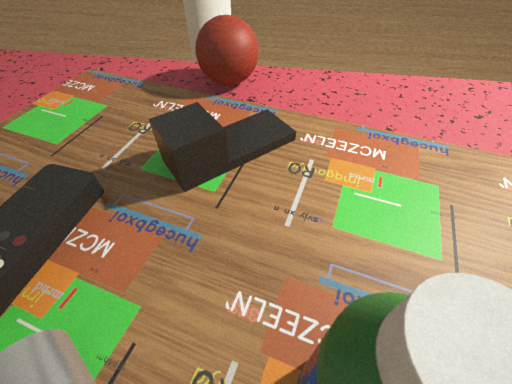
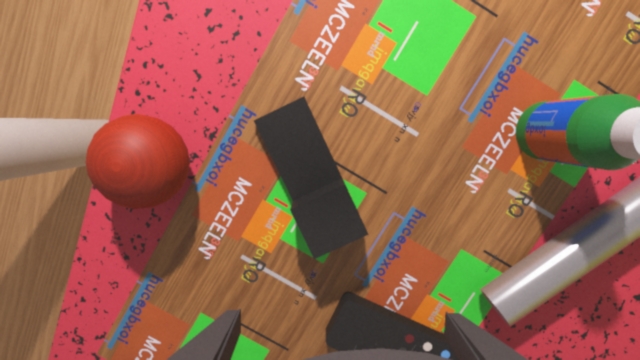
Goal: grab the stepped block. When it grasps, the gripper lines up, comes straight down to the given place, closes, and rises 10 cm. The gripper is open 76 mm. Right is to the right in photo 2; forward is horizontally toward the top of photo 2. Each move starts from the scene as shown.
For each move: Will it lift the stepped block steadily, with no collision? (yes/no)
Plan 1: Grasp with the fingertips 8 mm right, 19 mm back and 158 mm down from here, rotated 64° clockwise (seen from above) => no
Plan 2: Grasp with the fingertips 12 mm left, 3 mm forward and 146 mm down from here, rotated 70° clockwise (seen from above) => yes
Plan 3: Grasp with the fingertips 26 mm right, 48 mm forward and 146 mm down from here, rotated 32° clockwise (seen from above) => no
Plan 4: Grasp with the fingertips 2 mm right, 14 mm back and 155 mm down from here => no
